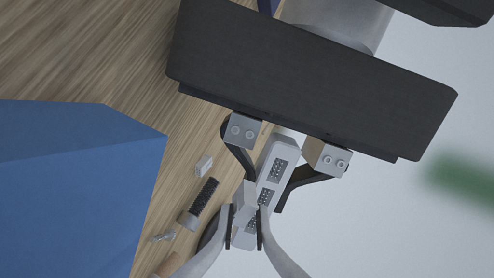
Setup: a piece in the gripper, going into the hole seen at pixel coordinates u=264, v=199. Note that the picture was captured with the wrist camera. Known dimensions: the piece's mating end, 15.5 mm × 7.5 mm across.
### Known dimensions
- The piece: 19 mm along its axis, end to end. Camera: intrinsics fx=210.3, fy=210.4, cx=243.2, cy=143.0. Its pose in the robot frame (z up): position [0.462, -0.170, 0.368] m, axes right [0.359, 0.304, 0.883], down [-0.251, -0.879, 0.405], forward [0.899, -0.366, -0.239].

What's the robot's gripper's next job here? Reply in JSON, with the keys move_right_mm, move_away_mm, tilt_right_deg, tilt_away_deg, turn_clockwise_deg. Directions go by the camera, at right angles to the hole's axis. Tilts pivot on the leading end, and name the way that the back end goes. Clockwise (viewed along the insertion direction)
{"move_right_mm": 12.3, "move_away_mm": 9.4, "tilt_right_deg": -2, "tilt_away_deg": -10, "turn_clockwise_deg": -8}
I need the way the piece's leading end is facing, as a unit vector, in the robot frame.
[0.89, 0.15, -0.43]
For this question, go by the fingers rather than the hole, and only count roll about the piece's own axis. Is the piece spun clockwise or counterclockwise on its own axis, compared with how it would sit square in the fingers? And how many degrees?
Clockwise, 25.4°
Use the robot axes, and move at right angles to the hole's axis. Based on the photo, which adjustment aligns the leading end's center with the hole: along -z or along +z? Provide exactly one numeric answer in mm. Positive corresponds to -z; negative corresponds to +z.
-13.9
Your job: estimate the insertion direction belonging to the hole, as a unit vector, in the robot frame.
[0.94, 0.00, -0.35]
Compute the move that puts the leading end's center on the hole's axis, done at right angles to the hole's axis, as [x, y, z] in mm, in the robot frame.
[5.2, -4.5, 13.9]
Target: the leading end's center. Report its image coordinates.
(243, 189)
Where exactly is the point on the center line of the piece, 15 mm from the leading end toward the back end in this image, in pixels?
(243, 210)
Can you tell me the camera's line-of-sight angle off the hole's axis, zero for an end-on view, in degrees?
37.2°
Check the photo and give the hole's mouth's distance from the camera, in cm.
13.4 cm
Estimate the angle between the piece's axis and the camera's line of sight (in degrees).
44.6°
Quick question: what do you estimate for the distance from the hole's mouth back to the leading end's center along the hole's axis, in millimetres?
2.7 mm
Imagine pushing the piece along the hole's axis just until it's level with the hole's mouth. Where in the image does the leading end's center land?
(243, 186)
